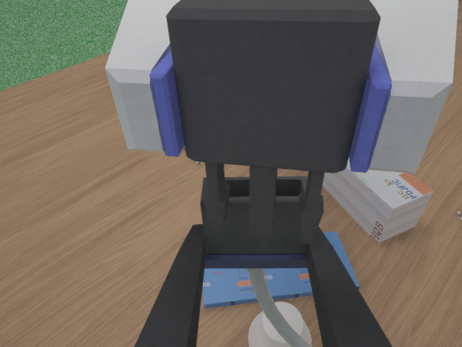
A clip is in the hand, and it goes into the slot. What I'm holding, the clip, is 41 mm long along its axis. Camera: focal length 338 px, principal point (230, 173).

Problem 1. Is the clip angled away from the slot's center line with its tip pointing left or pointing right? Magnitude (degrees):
0°
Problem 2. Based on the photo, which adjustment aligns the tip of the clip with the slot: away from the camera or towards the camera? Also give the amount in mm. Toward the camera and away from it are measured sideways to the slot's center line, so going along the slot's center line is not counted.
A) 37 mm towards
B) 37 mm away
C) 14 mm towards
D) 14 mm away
D
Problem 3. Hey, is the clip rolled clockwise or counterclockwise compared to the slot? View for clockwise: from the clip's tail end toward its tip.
Clockwise
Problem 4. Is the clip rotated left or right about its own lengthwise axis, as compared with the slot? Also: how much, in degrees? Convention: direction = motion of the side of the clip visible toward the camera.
Left, 9°
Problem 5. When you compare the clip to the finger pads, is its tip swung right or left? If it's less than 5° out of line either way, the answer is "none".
none
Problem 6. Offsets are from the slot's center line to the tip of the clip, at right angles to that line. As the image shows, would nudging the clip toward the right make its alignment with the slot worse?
Yes
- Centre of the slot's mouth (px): (255, 187)
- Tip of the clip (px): (262, 227)
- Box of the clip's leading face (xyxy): [211, 212, 312, 244]
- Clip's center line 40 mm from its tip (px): (269, 13)
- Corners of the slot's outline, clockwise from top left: (208, 180), (301, 179), (304, 196), (206, 197)
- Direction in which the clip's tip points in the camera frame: [0.03, 0.78, 0.63]
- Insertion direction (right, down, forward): [0.03, 0.77, 0.63]
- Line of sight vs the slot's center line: 48°
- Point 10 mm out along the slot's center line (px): (255, 153)
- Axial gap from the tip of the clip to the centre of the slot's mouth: 2 mm
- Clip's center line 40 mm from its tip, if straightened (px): (269, 13)
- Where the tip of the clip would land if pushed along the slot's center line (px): (261, 233)
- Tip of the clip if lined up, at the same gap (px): (255, 181)
